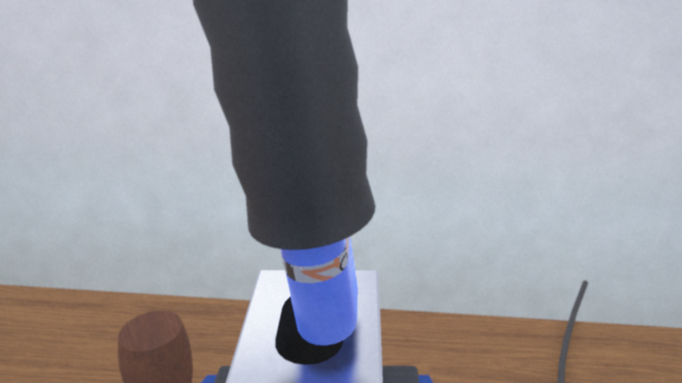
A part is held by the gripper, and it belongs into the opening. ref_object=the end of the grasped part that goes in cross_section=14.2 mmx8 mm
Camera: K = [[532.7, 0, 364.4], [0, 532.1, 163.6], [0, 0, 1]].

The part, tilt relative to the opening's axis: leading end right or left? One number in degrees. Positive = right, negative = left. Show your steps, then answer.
Leading end at (329, 309)
30 mm back along its center line: (292, 105)
If it were straight, that would be at (322, 103)
The difference has a component of 30.1 px left
At about 8.7 px/mm, that's 30.1 / 8.7 = 3.5 mm
Its tail end leans asin(3.5 / 30) = 7° that way, so its leading end points right
Answer: +7
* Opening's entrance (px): (311, 323)
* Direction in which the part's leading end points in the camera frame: [0.12, 0.90, 0.42]
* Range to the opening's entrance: 7.9 cm
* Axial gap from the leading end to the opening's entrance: 2.3 mm
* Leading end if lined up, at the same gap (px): (310, 310)
